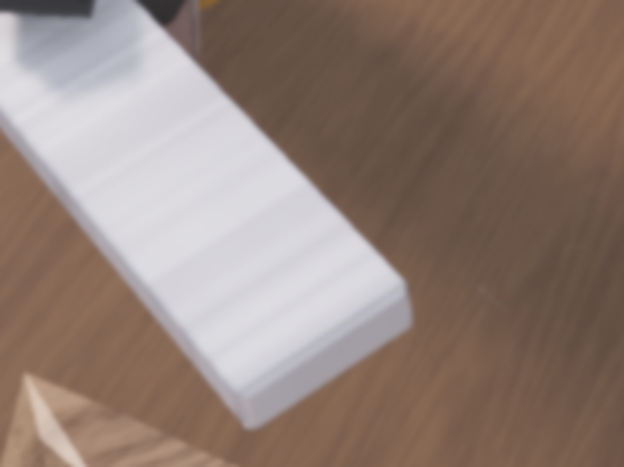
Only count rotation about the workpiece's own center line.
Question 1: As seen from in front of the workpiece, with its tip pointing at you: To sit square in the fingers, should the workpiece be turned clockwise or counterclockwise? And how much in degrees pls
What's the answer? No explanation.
clockwise, 12°
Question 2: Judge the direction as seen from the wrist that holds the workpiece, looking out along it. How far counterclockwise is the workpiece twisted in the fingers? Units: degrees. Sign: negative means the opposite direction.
-12
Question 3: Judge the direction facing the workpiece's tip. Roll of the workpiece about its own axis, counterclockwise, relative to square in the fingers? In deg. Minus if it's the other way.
12
